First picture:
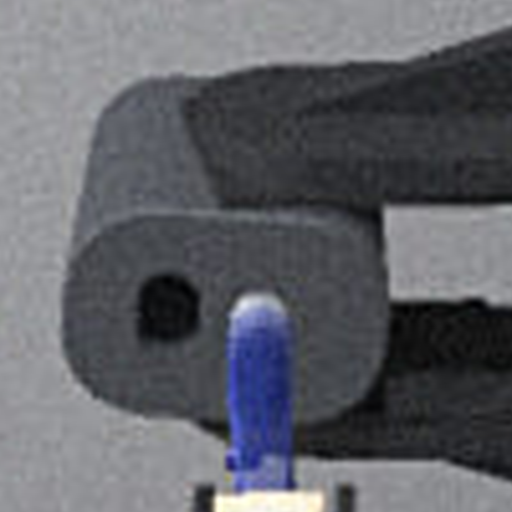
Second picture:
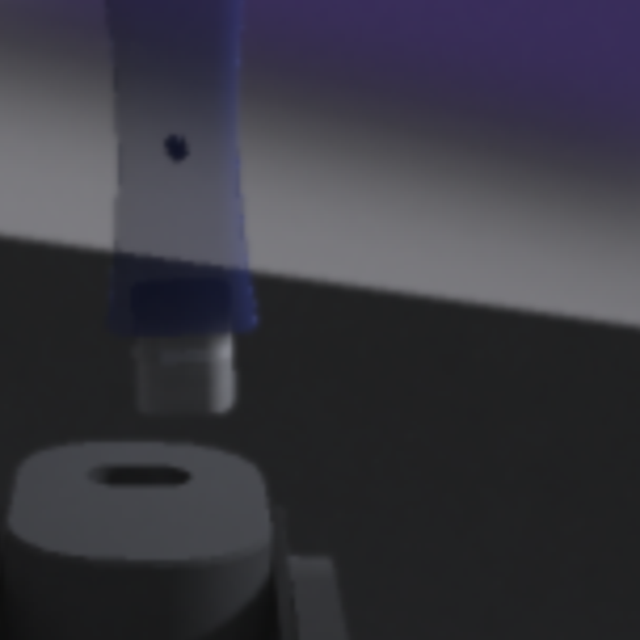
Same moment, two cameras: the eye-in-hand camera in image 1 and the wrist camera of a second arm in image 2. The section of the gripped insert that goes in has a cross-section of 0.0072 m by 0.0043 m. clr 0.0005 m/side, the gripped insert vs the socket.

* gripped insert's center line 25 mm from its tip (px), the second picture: (175, 65)
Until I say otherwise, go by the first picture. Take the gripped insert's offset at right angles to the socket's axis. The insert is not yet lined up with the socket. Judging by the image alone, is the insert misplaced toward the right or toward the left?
Toward the right
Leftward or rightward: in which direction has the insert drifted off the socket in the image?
Rightward
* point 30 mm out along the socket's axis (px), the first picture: (148, 502)
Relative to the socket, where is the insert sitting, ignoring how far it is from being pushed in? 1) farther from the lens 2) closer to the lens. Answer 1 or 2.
2
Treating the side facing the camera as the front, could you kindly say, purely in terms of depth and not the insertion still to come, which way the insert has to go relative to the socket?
Toward the back
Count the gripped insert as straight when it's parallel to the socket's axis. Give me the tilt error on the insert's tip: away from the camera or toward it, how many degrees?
Toward the camera, 2.7°
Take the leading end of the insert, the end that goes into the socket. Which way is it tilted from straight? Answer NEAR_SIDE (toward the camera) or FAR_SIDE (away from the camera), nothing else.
NEAR_SIDE
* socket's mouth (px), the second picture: (138, 475)
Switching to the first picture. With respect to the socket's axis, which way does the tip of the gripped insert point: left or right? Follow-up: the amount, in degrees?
left, 1.5 deg
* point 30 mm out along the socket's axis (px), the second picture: (146, 90)
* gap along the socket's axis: 7.8 mm
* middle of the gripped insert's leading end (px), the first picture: (260, 331)
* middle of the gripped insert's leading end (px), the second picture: (183, 406)
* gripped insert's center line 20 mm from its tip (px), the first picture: (263, 467)
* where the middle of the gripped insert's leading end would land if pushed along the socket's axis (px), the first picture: (261, 288)
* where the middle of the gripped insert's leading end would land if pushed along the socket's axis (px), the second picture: (181, 508)
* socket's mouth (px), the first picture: (167, 317)
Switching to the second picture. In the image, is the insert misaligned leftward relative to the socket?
No
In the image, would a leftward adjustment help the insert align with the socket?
Yes
